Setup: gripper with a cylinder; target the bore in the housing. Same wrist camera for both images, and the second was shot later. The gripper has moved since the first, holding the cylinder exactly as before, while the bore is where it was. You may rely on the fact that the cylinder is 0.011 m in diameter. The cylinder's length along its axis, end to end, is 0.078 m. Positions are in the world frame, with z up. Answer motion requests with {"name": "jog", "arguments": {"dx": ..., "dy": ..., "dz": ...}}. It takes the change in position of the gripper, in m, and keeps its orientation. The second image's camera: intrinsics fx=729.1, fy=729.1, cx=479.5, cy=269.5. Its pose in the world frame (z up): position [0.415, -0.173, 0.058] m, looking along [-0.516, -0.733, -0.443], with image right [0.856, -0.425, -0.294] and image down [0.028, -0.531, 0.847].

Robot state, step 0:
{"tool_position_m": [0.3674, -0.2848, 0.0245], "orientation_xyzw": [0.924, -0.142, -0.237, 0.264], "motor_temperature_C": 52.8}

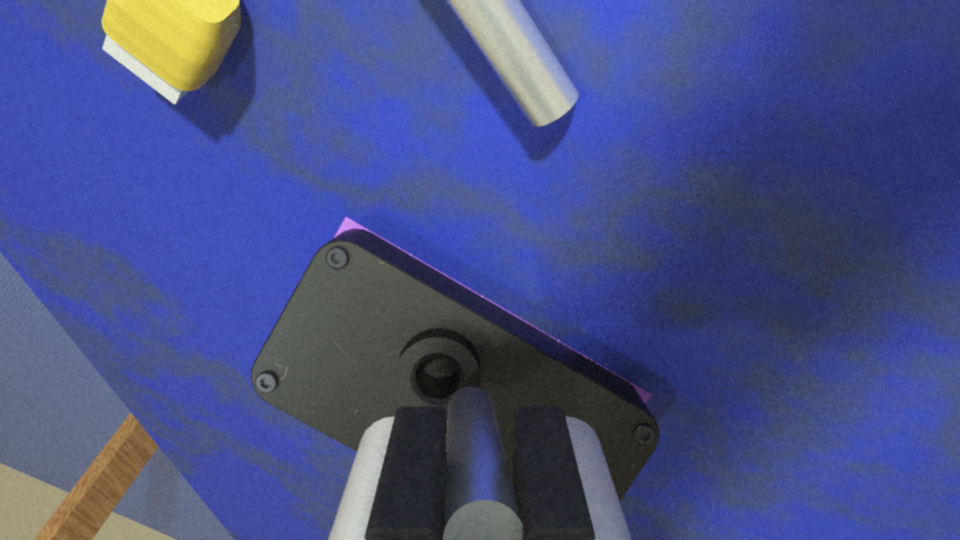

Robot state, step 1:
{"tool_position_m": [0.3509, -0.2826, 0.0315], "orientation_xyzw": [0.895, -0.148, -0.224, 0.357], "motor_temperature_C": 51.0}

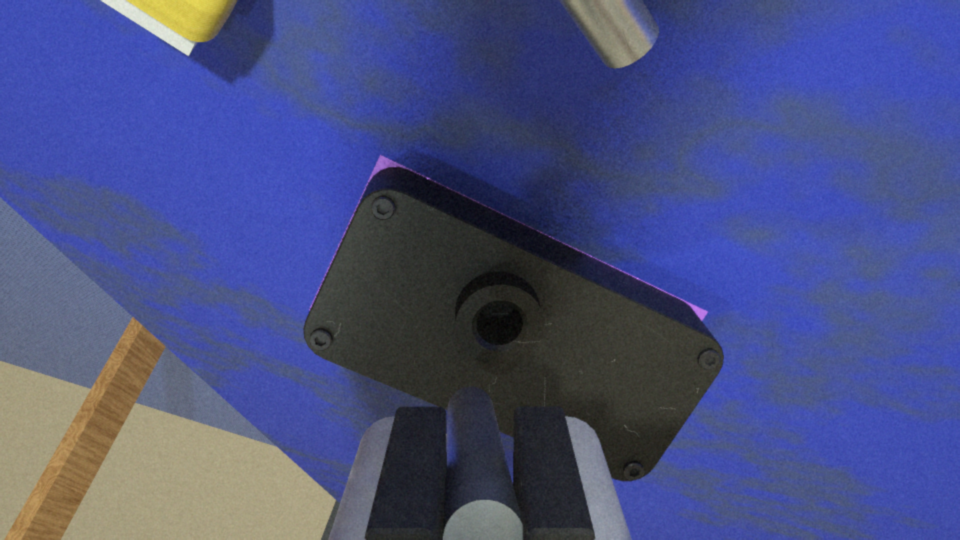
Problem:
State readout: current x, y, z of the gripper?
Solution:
[0.3509, -0.2826, 0.0315]
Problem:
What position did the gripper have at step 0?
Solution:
[0.3674, -0.2848, 0.0245]
